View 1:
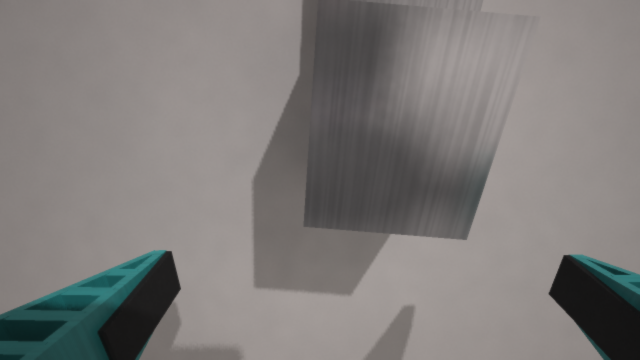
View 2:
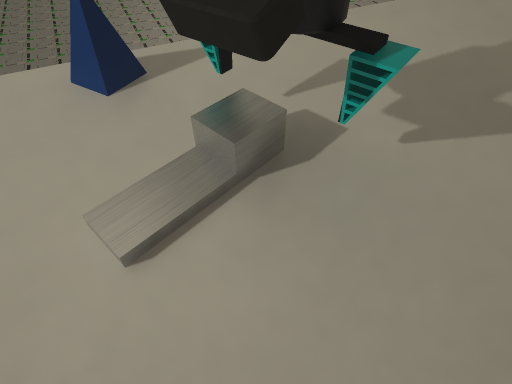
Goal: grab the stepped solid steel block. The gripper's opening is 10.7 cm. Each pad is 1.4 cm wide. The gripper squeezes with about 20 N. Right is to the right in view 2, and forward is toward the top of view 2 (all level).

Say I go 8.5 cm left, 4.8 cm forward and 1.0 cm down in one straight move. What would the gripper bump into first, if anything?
The stepped solid steel block
